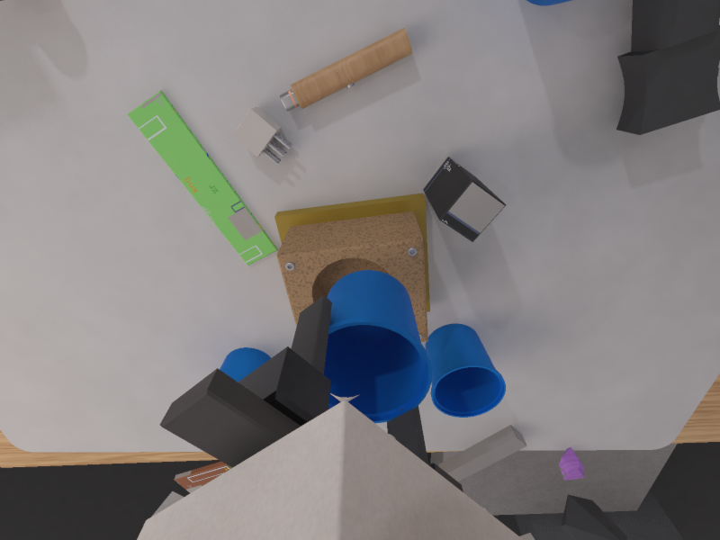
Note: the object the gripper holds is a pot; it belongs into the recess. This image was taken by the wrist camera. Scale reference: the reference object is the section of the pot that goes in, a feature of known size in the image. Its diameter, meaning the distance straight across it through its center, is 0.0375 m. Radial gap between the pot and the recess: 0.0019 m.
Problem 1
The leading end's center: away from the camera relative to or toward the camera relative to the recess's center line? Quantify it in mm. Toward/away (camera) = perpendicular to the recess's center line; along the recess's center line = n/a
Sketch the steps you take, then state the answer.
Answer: Leading end at x=368, y=308, recess at x=353, y=295
Gap along the axis ≈ 18.9 mm
Pushed straight in, it lands at x=367, y=285
Its miss has a component of 9.4 px toward the camera
Scale that way ≈ 1.72 px/mm
Offset = 9.4 / 1.72 = 5.5 mm
Answer: toward, 5.5 mm

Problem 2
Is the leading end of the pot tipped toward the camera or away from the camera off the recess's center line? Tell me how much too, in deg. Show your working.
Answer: If it were straight, the pot would be seen about 36° from end-on
It's seen about 32° from end-on
Its rear end leans 36 - 32 = 4° toward the camera, so its leading end points away from the camera
Answer: away, 4°

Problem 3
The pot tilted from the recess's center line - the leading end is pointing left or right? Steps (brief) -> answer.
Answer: Leading end at x=368, y=308
30 mm back along its center line: x=366, y=352
If it were straight, that would be at x=370, y=356
The difference has a component of 3.8 px left
At about 2.75 px/mm, that's 3.8 / 2.75 = 1.4 mm
Its rear end leans asin(1.4 / 30) = 3° that way, so its leading end points right
Answer: right

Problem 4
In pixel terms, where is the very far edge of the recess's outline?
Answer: x=354, y=328

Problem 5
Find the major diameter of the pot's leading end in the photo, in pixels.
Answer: 85 px

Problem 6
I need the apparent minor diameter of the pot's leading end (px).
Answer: 72 px

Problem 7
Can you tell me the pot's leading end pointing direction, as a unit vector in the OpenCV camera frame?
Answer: [0.05, -0.44, 0.90]
